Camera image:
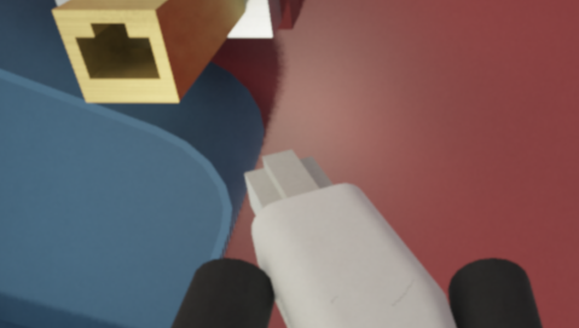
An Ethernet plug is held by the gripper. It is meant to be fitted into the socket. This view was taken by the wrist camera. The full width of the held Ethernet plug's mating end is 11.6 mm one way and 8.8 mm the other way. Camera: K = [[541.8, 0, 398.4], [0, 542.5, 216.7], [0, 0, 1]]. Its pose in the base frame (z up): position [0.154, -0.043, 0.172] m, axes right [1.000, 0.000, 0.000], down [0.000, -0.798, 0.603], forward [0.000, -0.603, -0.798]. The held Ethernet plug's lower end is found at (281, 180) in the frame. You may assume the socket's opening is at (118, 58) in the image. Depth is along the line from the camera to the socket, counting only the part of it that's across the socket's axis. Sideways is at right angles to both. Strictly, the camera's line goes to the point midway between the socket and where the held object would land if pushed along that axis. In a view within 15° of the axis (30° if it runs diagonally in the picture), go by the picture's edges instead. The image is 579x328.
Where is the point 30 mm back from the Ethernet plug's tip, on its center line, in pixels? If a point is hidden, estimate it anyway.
(350, 292)
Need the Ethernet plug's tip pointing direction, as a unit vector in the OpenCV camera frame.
[-0.46, -0.54, 0.71]
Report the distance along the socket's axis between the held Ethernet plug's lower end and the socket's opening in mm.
12 mm
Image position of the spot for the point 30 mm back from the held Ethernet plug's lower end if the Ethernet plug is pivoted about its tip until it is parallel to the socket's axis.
(240, 310)
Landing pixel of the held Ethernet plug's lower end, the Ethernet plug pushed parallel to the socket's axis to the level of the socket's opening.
(291, 145)
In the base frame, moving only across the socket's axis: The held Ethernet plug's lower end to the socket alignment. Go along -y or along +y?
+y
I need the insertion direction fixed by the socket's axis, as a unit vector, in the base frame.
[0.00, 0.00, -1.00]
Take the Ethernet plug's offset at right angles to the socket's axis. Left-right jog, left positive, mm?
32 mm
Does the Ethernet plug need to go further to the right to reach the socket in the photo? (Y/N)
N
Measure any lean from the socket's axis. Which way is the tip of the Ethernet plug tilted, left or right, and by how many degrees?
Left, 21 degrees
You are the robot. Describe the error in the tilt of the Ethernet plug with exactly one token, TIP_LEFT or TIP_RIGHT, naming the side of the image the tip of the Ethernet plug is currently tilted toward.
TIP_LEFT
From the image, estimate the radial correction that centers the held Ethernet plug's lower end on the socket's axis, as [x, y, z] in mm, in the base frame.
[-27.3, 16.9, 0.0]
